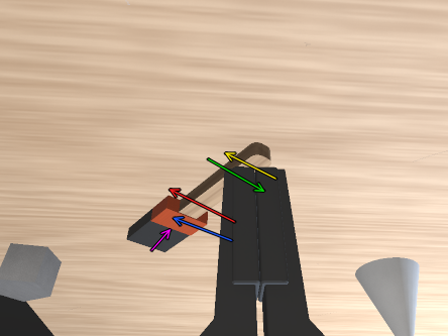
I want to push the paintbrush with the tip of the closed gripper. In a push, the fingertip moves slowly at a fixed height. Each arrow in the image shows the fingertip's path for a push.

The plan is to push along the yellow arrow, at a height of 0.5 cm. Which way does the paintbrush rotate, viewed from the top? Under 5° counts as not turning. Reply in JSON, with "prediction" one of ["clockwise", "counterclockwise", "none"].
{"prediction": "counterclockwise"}
